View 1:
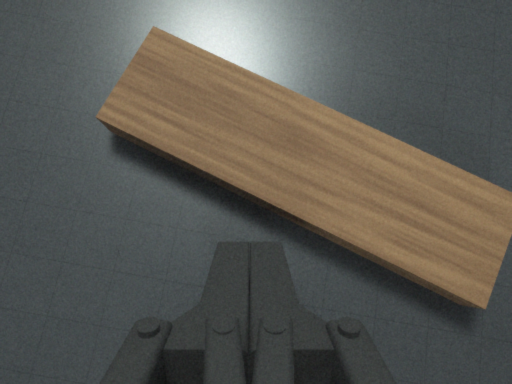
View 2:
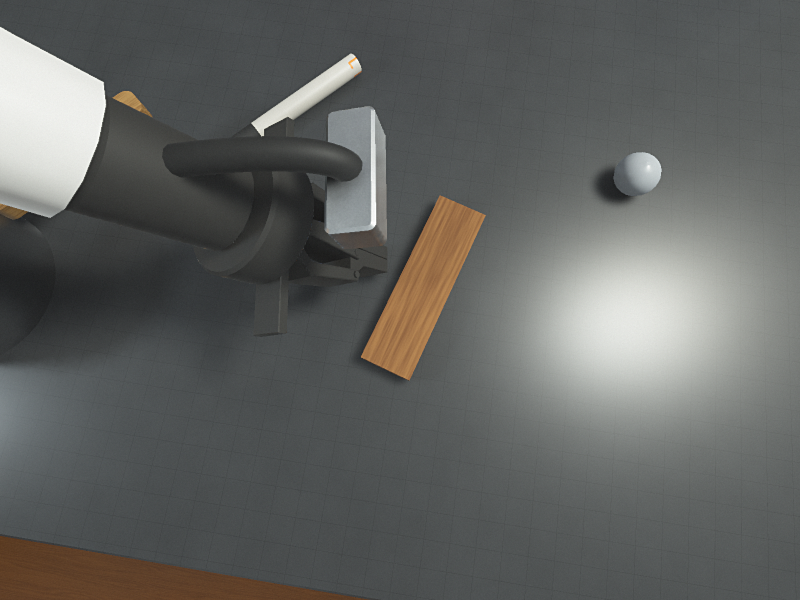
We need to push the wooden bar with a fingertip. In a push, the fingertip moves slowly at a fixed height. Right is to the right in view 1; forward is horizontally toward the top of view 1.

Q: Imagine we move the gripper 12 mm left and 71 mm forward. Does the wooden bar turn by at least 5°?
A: Yes

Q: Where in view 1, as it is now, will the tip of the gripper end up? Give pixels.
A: [216, 68]

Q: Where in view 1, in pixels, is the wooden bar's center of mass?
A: [304, 162]

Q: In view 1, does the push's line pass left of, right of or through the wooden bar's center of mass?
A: Left of it

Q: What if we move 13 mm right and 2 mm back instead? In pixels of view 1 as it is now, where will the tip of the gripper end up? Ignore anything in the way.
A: [291, 281]

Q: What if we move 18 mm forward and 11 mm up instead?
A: [249, 213]

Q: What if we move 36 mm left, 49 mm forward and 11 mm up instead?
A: [133, 112]

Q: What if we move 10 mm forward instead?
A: [249, 241]
